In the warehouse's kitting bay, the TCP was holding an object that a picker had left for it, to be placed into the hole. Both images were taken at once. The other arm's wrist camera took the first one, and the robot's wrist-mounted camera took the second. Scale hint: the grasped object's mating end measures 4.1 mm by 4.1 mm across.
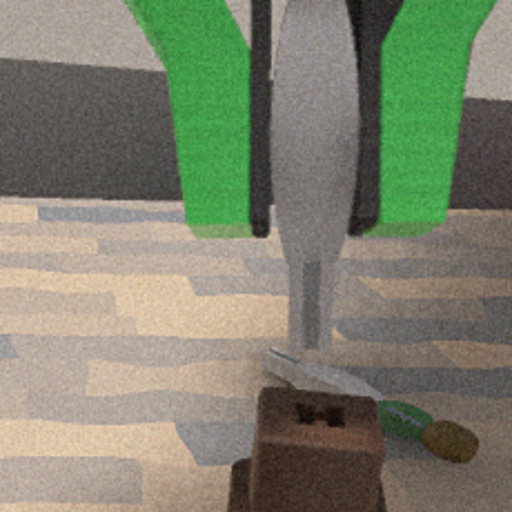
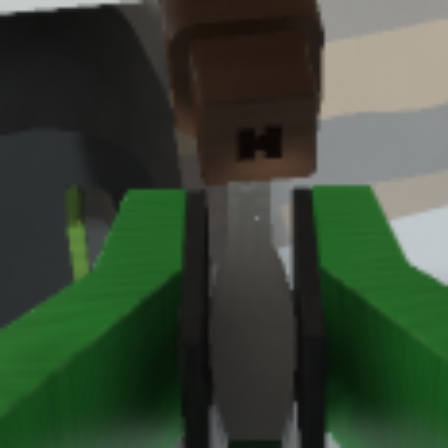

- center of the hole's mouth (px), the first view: x=320, y=415
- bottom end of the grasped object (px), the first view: x=309, y=346
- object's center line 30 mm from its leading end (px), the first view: x=315, y=25
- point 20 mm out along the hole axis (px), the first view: x=348, y=223
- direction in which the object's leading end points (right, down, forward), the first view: [0.04, 0.93, 0.36]
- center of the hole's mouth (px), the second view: x=259, y=143
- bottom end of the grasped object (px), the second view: x=249, y=195
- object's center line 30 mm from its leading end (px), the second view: x=254, y=431
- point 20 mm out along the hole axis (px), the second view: x=286, y=291
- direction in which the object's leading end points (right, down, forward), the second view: [-0.01, -0.75, 0.66]
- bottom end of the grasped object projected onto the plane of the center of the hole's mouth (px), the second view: x=240, y=144
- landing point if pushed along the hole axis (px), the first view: x=300, y=413
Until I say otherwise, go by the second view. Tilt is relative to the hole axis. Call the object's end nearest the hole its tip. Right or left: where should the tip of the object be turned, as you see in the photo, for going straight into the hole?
left
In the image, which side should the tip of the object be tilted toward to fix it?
Left
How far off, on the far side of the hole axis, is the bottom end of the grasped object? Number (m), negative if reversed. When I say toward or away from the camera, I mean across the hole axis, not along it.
-0.0003
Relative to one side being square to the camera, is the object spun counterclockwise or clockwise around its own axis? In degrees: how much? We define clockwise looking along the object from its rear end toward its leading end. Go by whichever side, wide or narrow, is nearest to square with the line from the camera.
Unclear from this view: somewhere between 5.0° clockwise and 27.0° counterclockwise. A closer look or another angle would help.
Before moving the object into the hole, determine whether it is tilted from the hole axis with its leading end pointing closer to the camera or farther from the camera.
farther
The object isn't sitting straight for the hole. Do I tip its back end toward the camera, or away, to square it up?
Away
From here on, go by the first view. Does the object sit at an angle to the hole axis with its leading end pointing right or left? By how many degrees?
right, 6.5°
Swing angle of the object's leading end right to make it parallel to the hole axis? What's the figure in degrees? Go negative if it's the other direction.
-6.5
